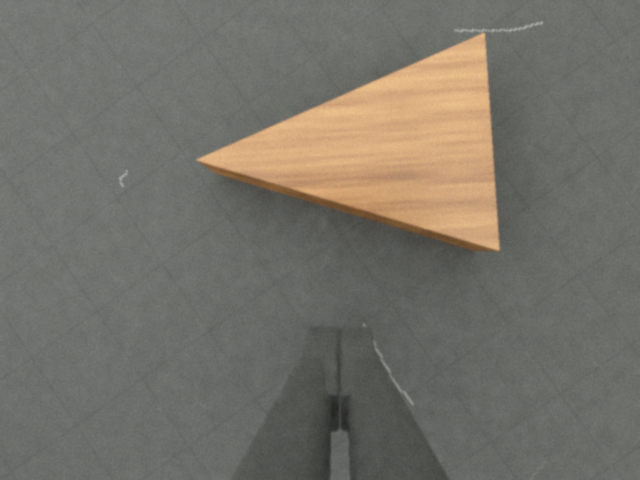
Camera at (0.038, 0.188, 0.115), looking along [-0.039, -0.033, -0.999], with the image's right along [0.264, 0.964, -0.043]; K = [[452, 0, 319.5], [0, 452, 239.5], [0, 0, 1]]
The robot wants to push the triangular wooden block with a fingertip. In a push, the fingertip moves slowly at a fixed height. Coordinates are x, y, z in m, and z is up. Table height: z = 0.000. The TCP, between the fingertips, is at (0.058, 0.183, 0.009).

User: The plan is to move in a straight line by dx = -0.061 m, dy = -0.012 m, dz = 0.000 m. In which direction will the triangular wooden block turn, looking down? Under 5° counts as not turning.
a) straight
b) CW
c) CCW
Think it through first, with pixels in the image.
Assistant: The push goes from (339, 342) to (224, 107).
In the image, it goes mostly up.
The center of mass is at (387, 155).
The push's line passes left of the center of mass.
Pushing up, left of the center of mass, turns it clockwise.
Answer: b

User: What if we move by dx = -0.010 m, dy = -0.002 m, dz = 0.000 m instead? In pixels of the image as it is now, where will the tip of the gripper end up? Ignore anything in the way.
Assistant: (317, 302)

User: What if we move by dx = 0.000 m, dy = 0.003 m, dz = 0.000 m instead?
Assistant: (351, 339)
